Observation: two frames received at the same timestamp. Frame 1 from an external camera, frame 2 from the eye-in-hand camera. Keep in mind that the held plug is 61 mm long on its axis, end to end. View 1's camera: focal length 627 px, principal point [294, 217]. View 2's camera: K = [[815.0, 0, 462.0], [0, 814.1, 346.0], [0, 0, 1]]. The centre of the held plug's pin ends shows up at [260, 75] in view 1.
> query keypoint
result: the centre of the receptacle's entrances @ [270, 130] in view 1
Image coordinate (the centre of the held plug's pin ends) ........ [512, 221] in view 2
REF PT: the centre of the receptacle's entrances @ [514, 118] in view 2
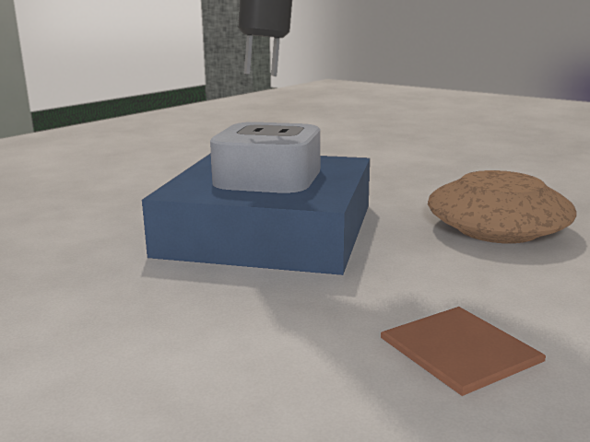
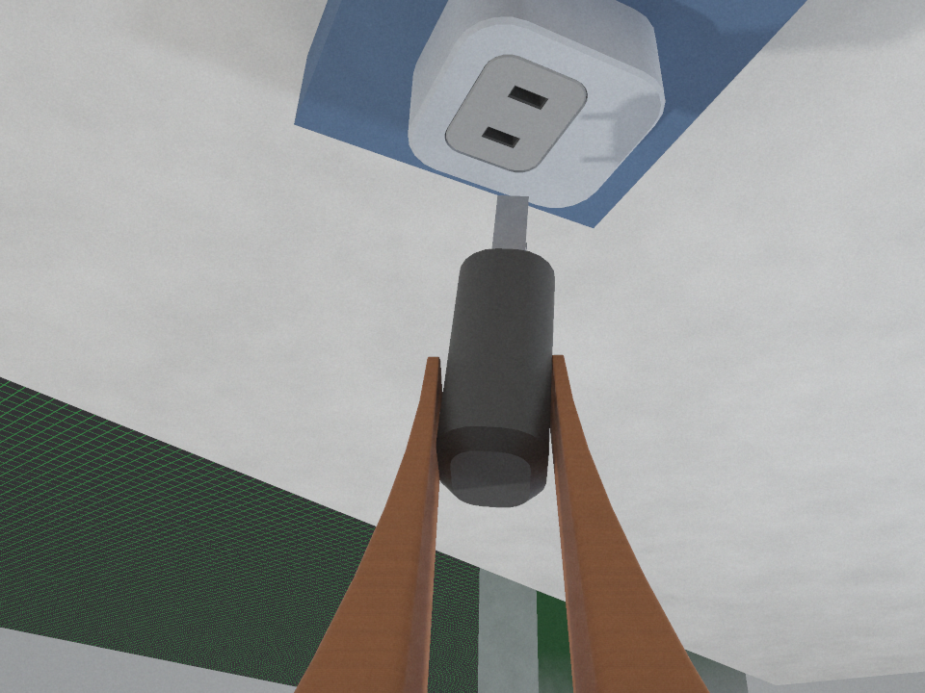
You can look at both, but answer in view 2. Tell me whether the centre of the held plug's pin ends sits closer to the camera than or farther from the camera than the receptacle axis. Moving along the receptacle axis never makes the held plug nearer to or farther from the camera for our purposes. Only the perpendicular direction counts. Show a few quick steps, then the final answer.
View 2: tip at [512, 221], receptacle at [514, 118]
View 1: tip at [260, 75], receptacle at [270, 130]
Let g be the gap along the axis, d the offset away from view 2's camera, and s the offset to the right in view 2
s ≈ -0.5 mm
In view 2 it looks 20.6 mm out along the axis: 0.67 g + 0.74 d = 20.6
In view 1 it looks 25.3 mm out along the axis: 0.98 g - 0.05 d - 0.2 s = 25.3
Solving: g = 25.9 mm, d = 4.4 mm
Answer: Farther

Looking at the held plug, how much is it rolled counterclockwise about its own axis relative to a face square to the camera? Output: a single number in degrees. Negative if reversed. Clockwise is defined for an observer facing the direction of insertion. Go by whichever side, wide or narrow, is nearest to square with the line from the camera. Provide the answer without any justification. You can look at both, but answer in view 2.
3

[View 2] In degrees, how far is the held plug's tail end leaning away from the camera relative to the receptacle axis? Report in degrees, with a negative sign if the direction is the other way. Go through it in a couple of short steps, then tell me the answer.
If it were straight, the held plug would be seen about 49° from end-on
It's seen about 42° from end-on
Its tail end leans 49 - 42 = 7° closer to the camera, so its tip points farther from the camera
Answer: -7

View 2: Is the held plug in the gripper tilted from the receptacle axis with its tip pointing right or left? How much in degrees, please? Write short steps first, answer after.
Tip at [512, 221]
50 mm back along its center line: [495, 421]
If it were straight, that would be at [514, 439]
The difference has a component of 18.3 px left
At about 5.81 px/mm, that's 18.3 / 5.81 = 3.1 mm
Its tail end leans asin(3.1 / 50) = 4° that way, so its tip points right
Answer: Right, 4°

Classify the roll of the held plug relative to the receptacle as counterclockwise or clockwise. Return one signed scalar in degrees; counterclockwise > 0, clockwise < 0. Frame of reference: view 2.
27

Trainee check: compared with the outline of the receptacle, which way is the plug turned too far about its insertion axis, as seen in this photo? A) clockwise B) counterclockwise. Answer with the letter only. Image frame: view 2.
B
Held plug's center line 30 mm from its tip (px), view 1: [265, 7]
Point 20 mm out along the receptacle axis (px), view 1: [269, 87]
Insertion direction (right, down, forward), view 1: [0.01, 0.94, 0.34]
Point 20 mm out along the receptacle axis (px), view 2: [514, 185]
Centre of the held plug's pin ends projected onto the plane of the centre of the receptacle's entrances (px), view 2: [512, 132]
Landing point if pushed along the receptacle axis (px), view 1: [261, 130]

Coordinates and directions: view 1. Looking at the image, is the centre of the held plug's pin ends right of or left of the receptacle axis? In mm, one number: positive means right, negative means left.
-4.3

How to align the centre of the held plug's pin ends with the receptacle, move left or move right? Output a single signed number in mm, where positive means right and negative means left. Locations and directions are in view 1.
4.3
